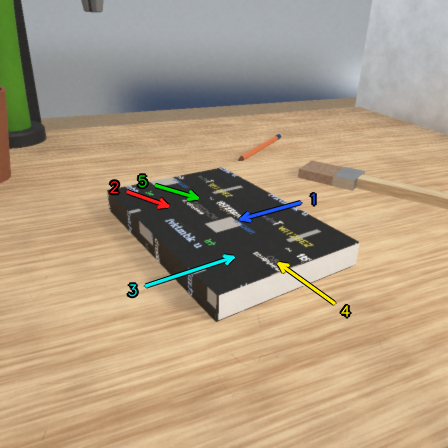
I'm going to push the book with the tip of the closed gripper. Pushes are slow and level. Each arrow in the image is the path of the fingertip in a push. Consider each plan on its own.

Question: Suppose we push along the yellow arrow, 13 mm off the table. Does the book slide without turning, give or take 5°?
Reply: Yes.

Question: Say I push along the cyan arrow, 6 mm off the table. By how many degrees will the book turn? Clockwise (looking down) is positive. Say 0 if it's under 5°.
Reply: -22
